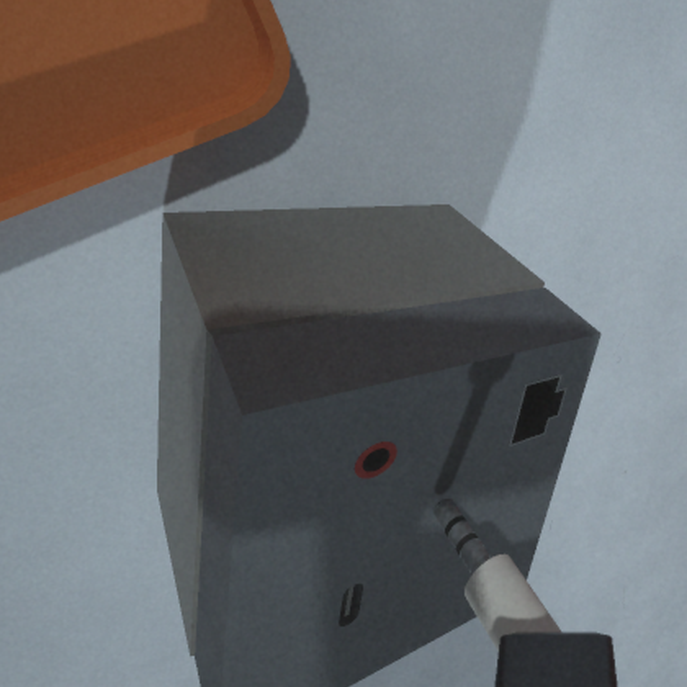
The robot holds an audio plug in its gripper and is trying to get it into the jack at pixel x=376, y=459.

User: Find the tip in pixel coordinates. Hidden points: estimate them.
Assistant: (442, 505)

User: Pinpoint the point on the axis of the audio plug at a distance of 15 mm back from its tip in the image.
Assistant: (491, 582)

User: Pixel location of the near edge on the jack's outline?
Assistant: (371, 452)

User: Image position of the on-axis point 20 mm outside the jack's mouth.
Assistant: (443, 575)

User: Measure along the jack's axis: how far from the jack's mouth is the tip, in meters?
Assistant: 0.001 m

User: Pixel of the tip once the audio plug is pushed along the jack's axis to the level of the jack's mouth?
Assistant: (438, 499)

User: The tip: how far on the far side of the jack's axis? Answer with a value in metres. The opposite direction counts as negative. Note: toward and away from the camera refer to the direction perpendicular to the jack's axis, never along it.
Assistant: 0.017

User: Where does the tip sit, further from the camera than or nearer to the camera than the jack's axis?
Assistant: further
